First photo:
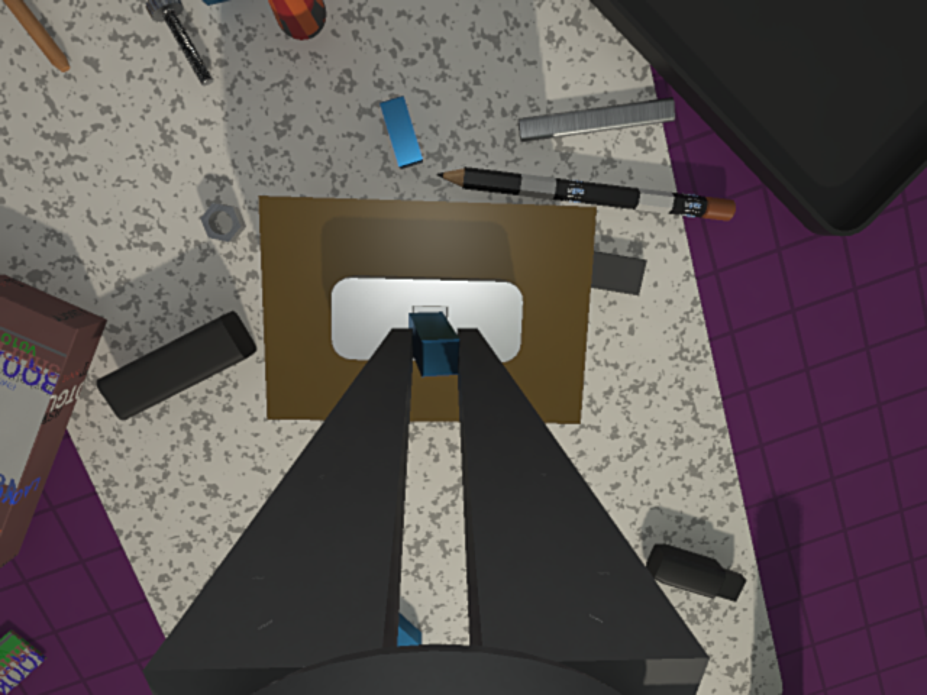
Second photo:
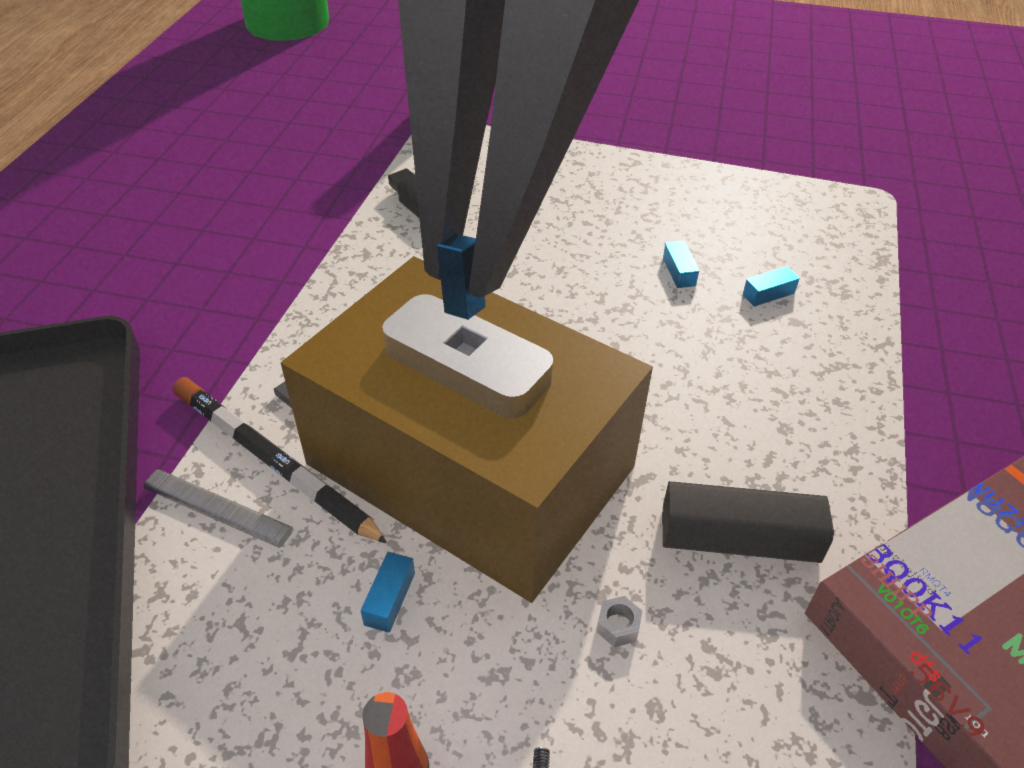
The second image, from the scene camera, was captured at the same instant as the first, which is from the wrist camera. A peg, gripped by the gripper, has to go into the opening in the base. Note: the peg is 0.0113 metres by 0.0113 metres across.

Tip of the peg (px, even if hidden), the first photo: [425, 327]
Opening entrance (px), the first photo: [429, 323]
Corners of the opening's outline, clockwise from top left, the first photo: [413, 306], [446, 307], [445, 339], [413, 339]
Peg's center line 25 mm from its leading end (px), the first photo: [438, 354]
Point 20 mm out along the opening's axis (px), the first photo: [429, 333]
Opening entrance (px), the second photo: [465, 340]
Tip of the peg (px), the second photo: [465, 311]
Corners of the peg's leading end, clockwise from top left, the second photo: [446, 313], [462, 302], [483, 308], [468, 320]
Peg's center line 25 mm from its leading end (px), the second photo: [459, 251]
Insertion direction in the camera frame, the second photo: [-0.01, 0.69, 0.72]
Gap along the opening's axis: 17.2 mm
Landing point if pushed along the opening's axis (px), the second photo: [466, 343]
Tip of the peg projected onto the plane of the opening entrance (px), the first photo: [426, 319]

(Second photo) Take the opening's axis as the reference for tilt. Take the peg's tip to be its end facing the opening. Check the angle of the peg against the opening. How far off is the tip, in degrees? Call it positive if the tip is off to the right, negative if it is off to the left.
+3°

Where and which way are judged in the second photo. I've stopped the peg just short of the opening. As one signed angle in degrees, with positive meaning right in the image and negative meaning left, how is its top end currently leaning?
-3°

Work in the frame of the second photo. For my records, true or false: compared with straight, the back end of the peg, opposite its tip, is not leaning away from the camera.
False

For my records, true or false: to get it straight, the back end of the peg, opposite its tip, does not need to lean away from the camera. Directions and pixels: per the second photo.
True

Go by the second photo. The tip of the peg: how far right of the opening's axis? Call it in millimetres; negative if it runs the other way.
0.2

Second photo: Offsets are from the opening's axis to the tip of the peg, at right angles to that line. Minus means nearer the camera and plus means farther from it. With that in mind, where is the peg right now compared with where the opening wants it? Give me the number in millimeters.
-2.0 mm

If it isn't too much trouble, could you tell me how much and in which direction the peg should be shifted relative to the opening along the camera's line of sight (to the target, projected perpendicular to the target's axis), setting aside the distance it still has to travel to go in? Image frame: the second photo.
2.0 mm away from the camera

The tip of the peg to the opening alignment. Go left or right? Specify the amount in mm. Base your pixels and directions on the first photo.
Right, 1.3 mm

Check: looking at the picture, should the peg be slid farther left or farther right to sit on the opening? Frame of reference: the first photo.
Farther right

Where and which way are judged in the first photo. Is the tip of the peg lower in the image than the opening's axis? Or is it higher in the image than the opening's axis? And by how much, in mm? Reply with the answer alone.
Higher, 1.5 mm

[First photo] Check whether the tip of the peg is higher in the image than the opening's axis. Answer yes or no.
Yes
